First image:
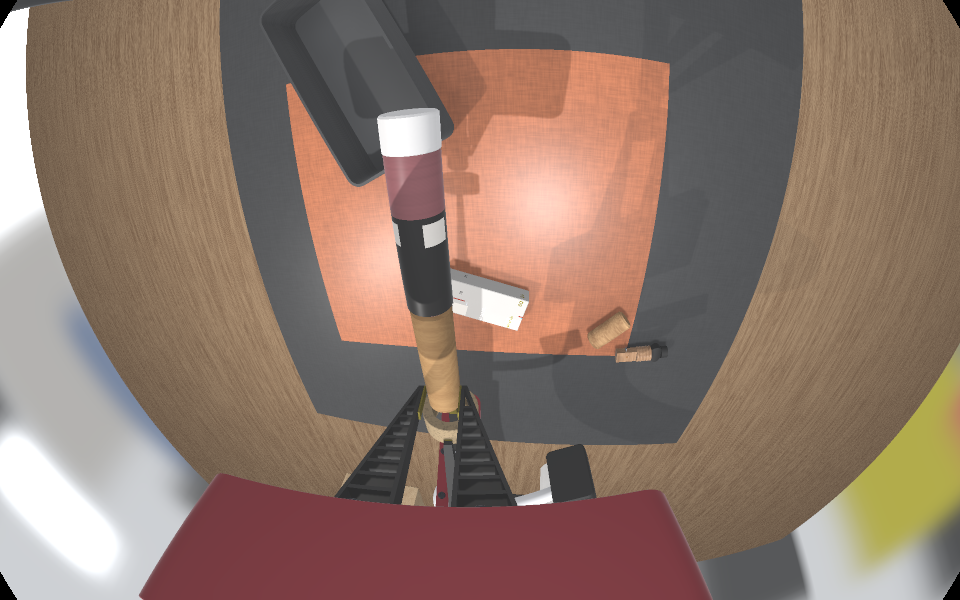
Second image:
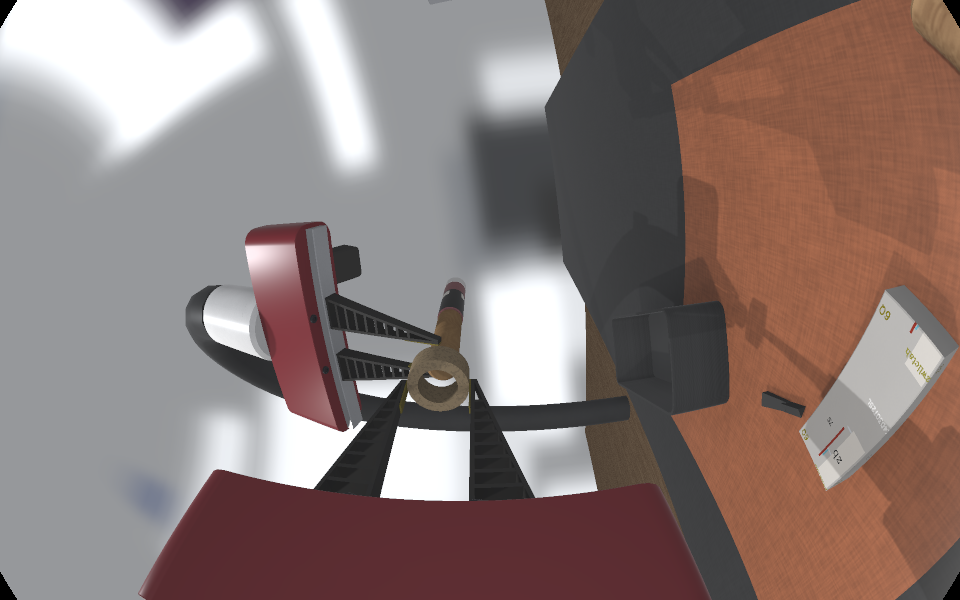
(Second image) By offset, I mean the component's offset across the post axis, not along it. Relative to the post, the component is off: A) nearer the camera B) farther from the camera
A
